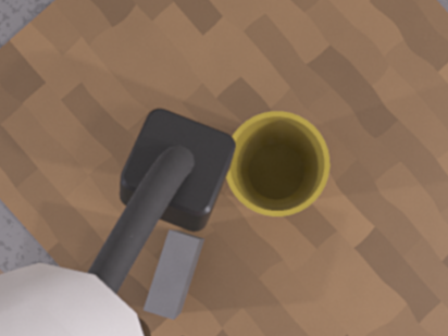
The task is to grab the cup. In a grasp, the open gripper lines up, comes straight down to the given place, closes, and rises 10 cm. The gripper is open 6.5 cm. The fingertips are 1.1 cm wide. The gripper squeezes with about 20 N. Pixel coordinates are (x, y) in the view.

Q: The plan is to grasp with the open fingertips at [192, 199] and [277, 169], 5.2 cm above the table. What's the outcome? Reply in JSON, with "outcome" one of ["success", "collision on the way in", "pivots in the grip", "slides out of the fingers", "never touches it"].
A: {"outcome": "success"}
